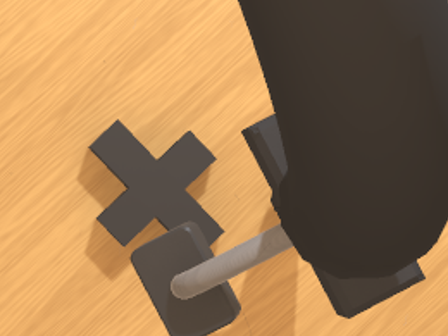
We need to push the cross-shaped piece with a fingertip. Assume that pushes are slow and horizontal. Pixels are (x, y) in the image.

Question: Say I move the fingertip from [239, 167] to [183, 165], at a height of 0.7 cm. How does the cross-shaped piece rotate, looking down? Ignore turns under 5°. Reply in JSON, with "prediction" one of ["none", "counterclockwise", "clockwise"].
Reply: {"prediction": "counterclockwise"}
